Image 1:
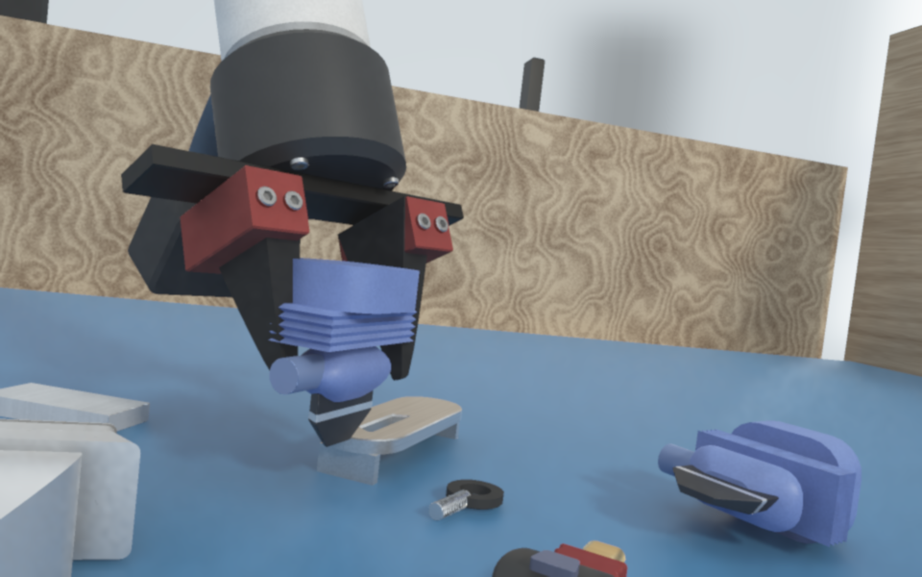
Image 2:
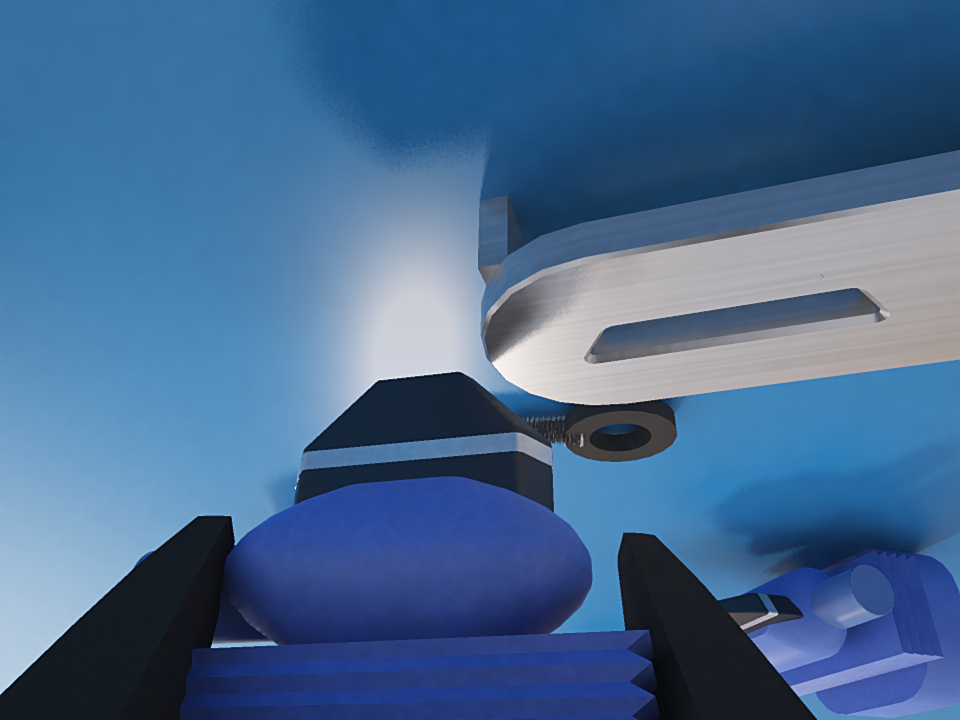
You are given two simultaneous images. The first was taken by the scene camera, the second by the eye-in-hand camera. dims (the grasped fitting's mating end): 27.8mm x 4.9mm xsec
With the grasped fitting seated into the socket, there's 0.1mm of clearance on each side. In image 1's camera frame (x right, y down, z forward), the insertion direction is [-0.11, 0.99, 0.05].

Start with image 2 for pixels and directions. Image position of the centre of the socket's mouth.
(729, 326)

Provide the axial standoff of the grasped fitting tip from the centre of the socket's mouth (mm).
0.1 mm

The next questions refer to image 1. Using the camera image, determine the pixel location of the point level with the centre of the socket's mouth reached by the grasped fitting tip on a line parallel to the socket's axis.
(335, 442)

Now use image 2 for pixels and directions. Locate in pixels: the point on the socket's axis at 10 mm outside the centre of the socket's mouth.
(746, 416)

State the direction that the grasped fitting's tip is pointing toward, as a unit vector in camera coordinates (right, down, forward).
[0.01, -0.84, 0.54]

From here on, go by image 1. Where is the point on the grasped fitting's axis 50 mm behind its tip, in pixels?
(354, 270)

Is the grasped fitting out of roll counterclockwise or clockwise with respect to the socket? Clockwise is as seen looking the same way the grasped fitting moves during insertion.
Clockwise

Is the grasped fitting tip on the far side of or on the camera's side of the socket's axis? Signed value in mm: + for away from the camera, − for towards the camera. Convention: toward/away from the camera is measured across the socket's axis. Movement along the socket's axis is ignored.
-29.5

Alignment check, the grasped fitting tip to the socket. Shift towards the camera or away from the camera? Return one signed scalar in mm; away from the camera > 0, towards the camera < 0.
+29.5

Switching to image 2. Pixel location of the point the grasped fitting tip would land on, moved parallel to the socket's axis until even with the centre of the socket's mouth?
(420, 379)

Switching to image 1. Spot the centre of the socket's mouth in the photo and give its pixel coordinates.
(384, 421)

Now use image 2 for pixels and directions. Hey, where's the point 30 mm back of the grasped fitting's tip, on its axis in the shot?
(400, 670)

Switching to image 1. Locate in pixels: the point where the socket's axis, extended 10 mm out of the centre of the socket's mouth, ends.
(387, 392)

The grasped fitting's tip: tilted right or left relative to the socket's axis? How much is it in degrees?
0 degrees

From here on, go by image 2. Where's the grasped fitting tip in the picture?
(420, 380)

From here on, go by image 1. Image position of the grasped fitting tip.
(335, 442)

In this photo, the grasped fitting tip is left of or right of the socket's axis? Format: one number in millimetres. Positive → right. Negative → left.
-14.1

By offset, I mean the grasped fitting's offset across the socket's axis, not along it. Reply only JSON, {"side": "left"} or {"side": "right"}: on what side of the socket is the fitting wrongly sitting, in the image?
{"side": "left"}
